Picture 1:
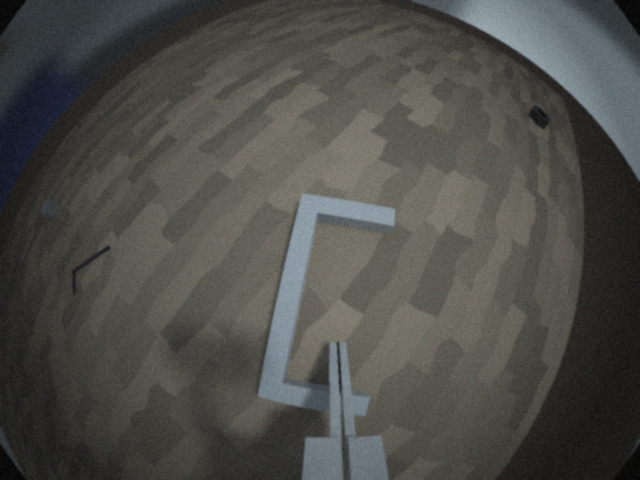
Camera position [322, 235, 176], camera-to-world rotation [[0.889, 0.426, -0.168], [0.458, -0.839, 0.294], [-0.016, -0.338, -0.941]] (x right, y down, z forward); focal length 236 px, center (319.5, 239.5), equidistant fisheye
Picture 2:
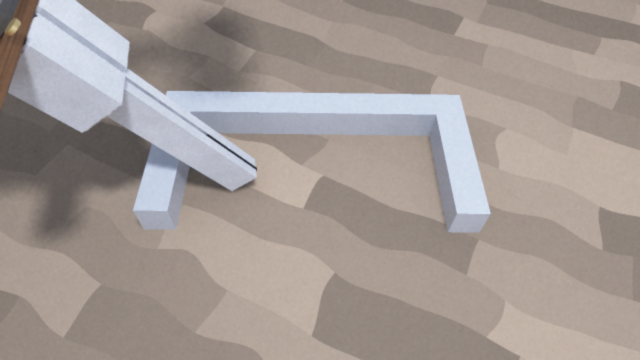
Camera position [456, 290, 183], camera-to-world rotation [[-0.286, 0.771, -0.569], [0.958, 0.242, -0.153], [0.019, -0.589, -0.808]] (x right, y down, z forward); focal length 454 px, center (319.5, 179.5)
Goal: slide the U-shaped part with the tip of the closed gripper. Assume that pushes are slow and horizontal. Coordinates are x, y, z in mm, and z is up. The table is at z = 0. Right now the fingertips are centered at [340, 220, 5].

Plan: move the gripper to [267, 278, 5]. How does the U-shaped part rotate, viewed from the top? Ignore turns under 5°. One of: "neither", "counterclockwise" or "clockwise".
counterclockwise

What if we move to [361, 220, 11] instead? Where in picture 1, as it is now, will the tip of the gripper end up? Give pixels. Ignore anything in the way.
[364, 362]
